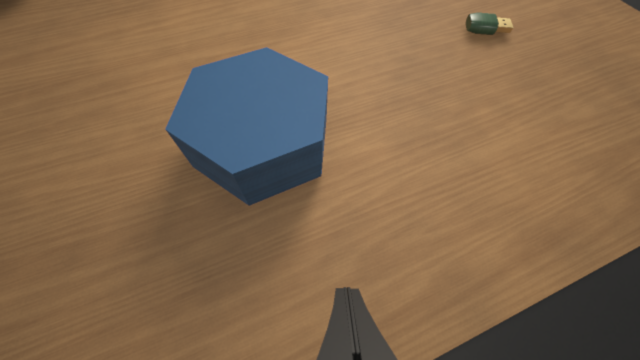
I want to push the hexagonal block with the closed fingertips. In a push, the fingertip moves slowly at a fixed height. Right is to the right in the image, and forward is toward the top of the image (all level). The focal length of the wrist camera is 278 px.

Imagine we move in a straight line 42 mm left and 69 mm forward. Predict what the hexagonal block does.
It slides, and turns clockwise by about 10° (seen from above).

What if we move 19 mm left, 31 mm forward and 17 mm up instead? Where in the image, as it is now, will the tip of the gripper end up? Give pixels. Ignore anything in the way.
(292, 204)

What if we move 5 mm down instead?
(344, 305)
